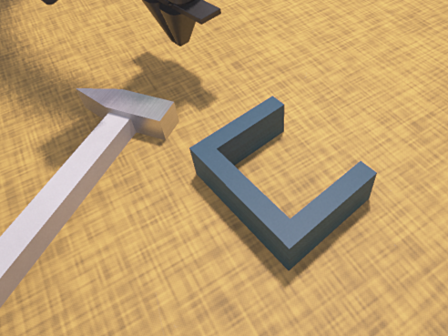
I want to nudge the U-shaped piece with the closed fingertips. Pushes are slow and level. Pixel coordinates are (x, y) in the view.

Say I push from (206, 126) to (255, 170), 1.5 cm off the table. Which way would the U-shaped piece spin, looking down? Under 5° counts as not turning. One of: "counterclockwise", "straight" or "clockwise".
straight
